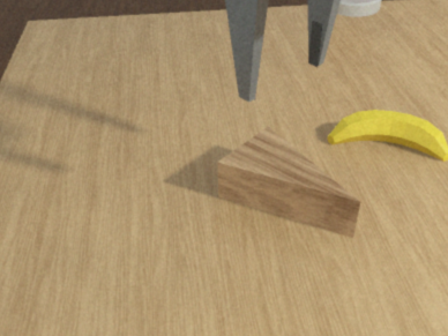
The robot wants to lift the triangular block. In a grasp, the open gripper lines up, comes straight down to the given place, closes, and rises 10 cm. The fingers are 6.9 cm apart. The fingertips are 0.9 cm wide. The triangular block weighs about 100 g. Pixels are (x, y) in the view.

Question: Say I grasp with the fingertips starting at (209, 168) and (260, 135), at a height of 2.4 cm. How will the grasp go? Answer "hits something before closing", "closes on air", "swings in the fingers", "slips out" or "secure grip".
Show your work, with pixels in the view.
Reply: Way in: clear.
Between the pads: nothing. They close 0.5 cm to the side of it.
Answer: closes on air
